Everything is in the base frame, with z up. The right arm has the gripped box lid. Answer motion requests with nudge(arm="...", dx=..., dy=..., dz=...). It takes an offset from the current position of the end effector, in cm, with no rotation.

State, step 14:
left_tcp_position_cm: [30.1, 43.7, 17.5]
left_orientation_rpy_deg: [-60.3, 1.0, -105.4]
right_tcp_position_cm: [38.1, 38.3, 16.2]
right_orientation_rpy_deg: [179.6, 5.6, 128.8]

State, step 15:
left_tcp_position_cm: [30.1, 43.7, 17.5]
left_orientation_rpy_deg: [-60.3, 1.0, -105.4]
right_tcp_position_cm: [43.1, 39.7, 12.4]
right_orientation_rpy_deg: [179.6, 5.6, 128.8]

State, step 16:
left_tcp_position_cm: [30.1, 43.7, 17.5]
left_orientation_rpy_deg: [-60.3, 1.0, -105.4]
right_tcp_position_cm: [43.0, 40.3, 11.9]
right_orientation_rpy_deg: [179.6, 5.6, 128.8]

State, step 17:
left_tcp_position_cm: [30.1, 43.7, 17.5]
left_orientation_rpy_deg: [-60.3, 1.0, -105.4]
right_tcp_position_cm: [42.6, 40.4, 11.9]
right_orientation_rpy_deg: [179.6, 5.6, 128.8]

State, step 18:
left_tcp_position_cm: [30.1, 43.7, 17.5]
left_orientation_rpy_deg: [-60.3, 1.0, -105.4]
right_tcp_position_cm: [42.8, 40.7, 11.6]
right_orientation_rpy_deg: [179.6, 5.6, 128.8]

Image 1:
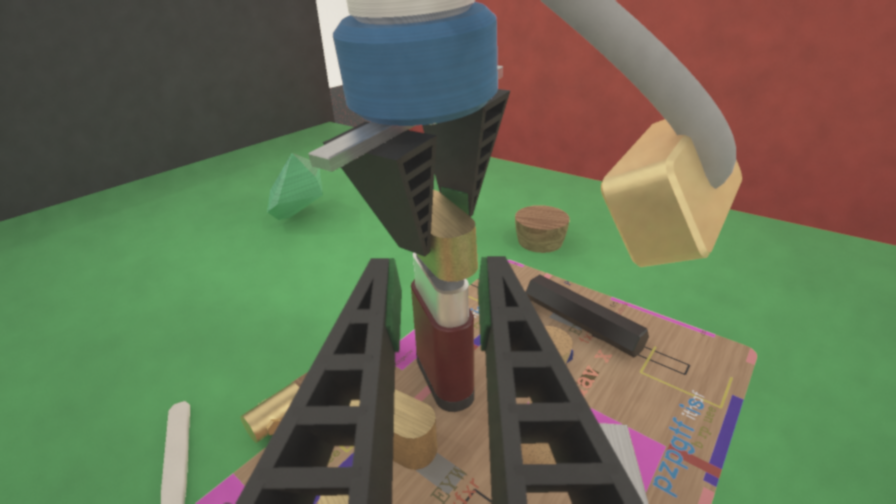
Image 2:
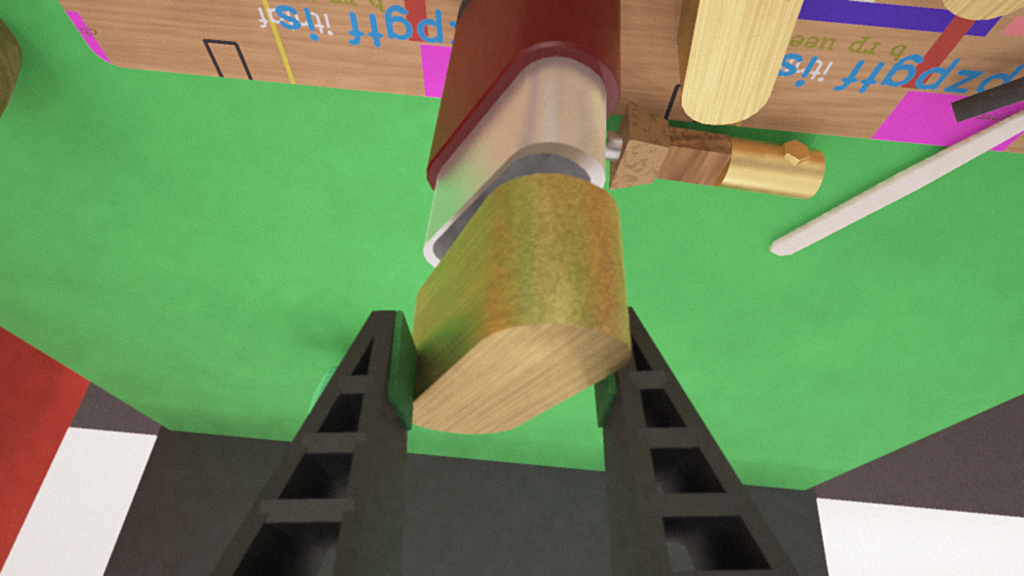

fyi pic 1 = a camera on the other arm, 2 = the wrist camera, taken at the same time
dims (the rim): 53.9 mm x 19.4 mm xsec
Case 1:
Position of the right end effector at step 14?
[38.1, 38.3, 16.2]
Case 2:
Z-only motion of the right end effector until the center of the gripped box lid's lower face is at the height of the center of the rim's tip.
nudge(arm="right", dx=0.0, dy=0.0, dz=-1.2)
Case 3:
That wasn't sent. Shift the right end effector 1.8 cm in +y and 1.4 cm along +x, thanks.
nudge(arm="right", dx=1.4, dy=1.8, dz=0.0)
